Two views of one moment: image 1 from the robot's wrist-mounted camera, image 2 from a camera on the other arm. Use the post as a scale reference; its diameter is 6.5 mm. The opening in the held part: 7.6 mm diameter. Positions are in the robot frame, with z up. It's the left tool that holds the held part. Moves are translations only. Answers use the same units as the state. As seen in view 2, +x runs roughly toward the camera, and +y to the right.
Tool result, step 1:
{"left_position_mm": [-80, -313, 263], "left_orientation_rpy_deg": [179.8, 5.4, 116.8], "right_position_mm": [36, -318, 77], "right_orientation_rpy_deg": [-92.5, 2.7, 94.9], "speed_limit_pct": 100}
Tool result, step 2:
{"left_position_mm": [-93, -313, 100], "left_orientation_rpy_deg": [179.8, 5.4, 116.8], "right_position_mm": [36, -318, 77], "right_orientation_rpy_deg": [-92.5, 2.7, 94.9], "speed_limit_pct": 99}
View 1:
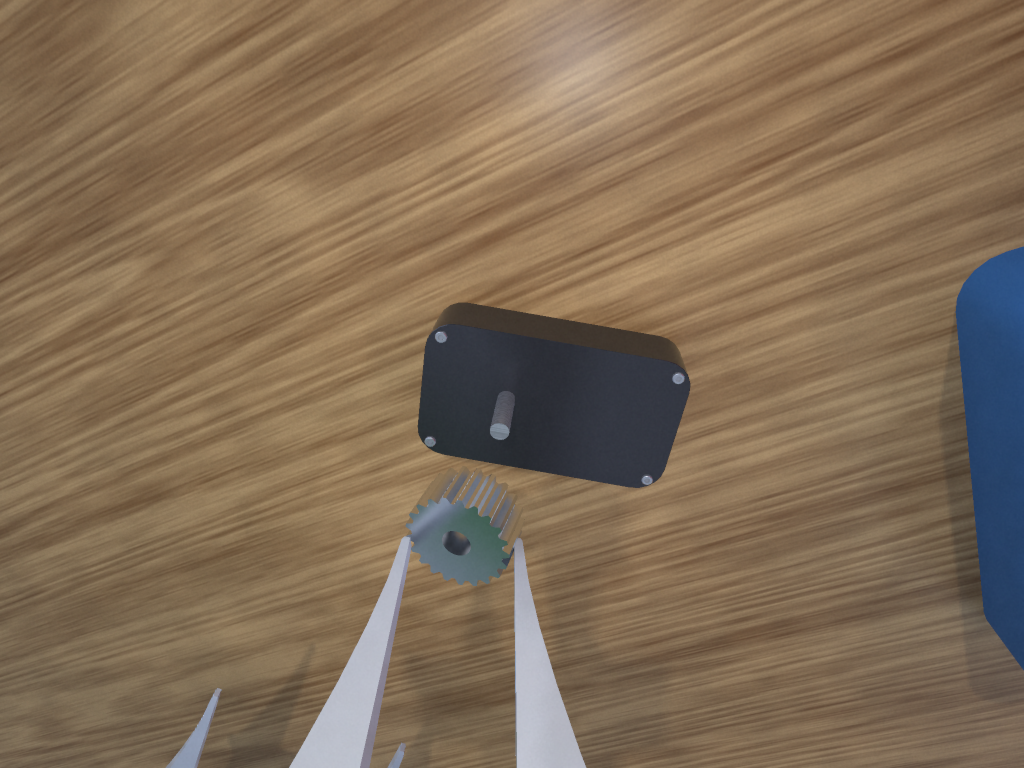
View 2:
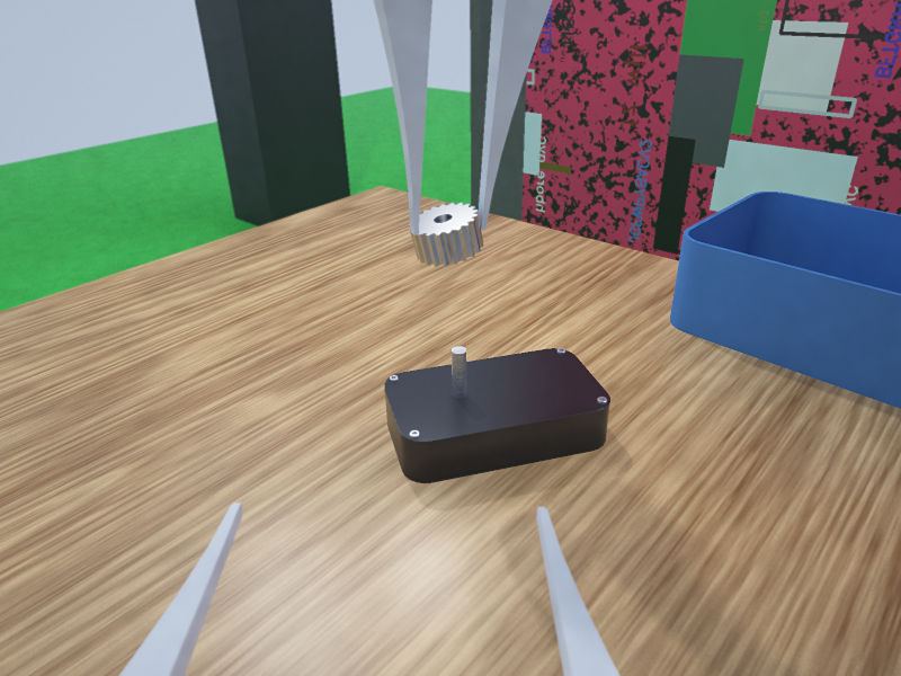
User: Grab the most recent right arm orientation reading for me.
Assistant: [-92.5, 2.7, 94.9]
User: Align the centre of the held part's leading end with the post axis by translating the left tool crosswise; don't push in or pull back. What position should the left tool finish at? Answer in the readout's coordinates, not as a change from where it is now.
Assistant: [-91, -310, 100]
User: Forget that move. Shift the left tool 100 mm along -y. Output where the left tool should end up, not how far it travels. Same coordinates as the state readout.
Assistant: [-93, -413, 100]
